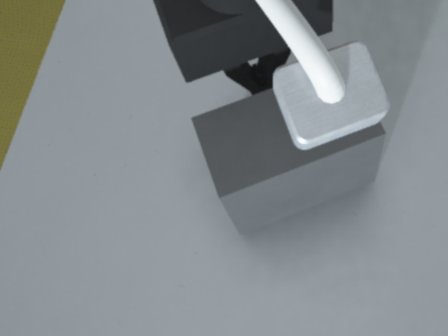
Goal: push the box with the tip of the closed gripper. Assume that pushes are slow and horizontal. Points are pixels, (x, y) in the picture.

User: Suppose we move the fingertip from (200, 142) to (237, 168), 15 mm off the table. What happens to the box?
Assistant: It slides, and turns counterclockwise by about 15° (seen from above).
